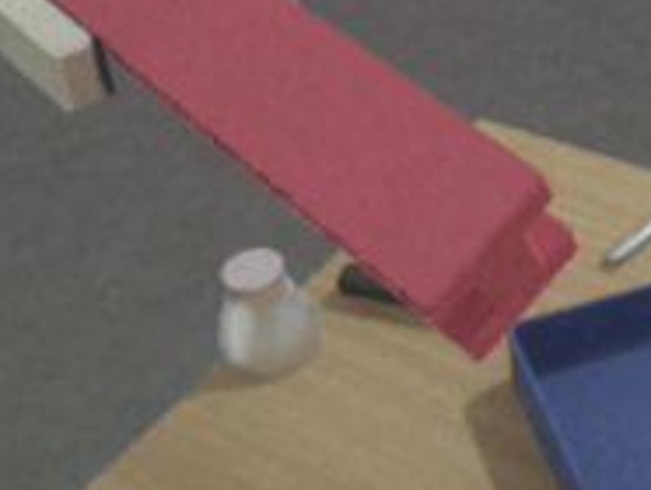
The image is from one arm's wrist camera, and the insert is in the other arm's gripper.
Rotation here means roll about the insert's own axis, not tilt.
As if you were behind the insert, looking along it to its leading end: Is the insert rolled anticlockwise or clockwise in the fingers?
clockwise
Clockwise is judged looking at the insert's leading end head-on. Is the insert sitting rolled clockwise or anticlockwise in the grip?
anticlockwise
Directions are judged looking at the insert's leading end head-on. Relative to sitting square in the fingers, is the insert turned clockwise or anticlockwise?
anticlockwise
